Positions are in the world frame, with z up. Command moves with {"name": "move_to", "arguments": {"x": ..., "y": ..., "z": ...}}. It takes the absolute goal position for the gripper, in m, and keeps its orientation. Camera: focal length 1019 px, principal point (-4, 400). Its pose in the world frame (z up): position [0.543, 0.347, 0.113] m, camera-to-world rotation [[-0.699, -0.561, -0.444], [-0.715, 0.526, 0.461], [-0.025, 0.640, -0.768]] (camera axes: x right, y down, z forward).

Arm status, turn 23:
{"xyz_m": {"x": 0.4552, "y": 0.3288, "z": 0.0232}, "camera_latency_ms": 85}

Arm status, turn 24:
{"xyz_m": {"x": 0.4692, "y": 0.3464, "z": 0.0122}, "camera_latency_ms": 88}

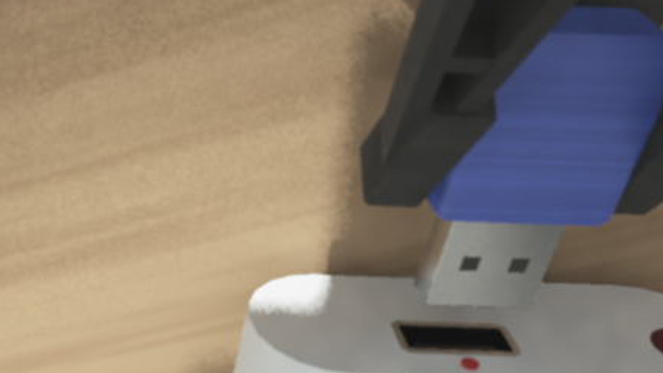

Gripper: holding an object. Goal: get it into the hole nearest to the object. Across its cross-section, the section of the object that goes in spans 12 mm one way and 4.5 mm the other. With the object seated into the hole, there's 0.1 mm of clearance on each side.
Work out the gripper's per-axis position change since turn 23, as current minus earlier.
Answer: {"x": 0.0140, "y": 0.0176, "z": -0.0110}
